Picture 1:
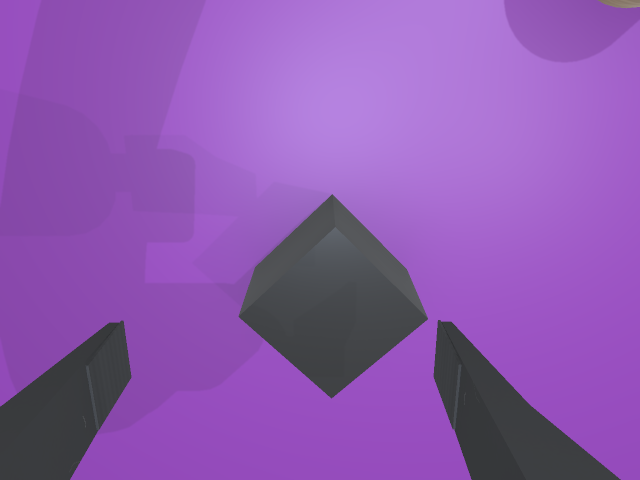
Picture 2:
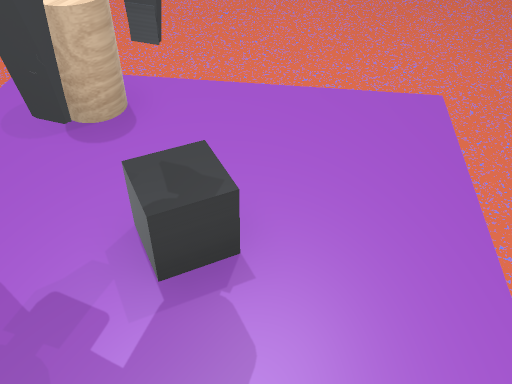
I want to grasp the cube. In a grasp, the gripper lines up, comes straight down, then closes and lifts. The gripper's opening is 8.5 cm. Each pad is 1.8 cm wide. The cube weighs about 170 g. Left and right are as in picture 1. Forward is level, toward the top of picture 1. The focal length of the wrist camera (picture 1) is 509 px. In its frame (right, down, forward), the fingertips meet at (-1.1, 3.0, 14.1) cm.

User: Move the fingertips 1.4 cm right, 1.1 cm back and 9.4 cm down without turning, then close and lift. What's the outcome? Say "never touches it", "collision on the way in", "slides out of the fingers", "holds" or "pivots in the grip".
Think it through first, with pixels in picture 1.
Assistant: Open fingertips: (235, 262) and (421, 262)
Their height above the table: 3.3 cm
Way in: clear.
The fingers overlap it by 2.4 cm from their tips.
They meet a corner or a slope.
That's too steep for friction to hold.
Answer: slides out of the fingers

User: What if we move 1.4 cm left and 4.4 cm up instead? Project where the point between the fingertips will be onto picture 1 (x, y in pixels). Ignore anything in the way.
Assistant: (191, 468)
